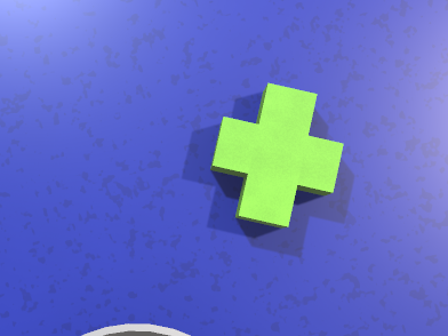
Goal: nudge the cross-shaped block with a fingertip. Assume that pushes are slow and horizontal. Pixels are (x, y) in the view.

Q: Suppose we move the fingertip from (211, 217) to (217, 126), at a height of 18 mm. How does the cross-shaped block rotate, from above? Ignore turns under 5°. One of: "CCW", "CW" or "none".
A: CW
